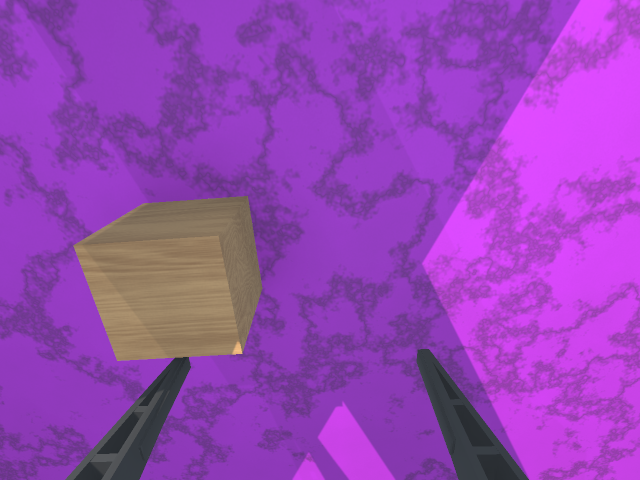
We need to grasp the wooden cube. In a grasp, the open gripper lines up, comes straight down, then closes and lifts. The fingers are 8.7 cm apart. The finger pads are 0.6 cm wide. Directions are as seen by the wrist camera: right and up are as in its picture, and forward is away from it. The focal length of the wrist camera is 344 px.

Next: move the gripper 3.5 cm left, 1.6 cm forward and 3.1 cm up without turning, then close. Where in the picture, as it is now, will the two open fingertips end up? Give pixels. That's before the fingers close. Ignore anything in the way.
[122, 275] and [324, 269]

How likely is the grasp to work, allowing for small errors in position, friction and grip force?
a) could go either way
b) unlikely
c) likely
c
